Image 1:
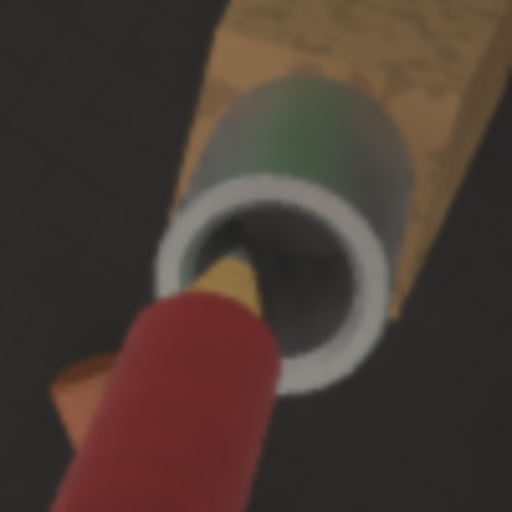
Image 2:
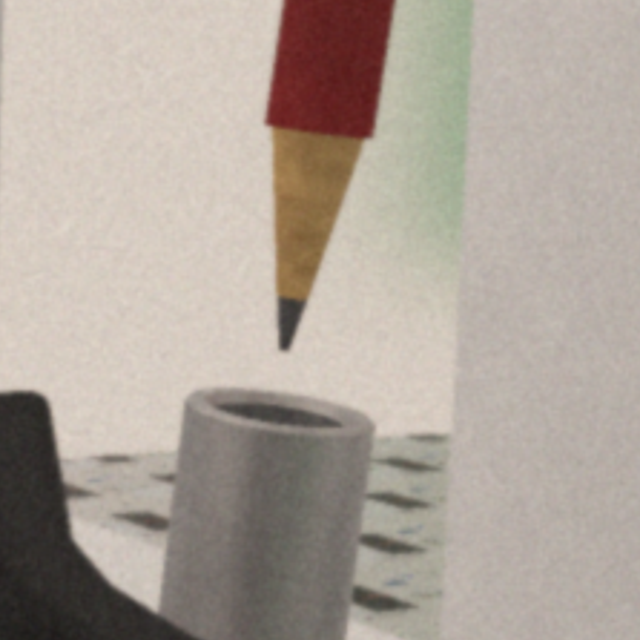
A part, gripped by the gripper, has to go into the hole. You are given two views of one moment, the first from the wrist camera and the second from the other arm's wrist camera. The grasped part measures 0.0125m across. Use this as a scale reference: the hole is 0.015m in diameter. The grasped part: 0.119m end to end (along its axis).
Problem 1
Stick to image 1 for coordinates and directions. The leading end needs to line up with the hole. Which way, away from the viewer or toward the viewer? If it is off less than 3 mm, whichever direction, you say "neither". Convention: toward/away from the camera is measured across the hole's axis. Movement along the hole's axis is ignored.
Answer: Away
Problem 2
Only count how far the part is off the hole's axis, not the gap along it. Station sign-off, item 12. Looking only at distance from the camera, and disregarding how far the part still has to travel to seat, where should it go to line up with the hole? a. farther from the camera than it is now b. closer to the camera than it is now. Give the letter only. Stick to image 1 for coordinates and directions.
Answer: a
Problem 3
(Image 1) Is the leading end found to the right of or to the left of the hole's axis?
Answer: Left
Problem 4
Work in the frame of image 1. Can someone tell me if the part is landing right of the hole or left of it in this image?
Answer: It's landing left of it.
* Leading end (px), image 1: (241, 253)
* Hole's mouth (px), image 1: (271, 288)
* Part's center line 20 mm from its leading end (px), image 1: (212, 336)
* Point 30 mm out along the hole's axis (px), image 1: (226, 428)
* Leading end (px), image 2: (283, 350)
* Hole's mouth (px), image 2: (279, 408)
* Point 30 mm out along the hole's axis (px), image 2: (313, 152)
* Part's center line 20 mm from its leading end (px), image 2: (310, 184)
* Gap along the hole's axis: 5.8 mm
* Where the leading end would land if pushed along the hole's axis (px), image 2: (277, 398)
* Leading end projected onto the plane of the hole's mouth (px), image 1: (249, 230)
